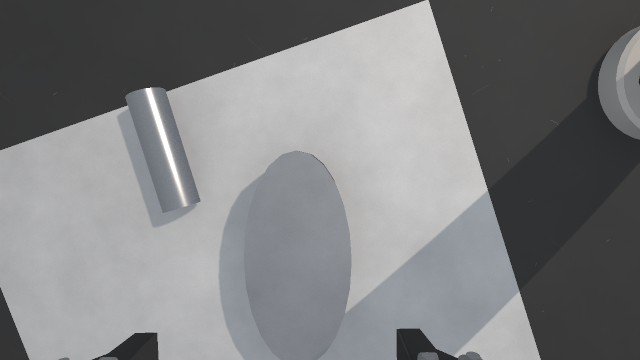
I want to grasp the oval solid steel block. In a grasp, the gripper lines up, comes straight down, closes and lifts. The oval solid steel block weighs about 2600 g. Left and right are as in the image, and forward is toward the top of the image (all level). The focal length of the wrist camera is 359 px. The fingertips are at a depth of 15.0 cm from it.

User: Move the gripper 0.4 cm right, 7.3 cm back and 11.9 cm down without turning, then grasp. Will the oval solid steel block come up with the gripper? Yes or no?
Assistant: No
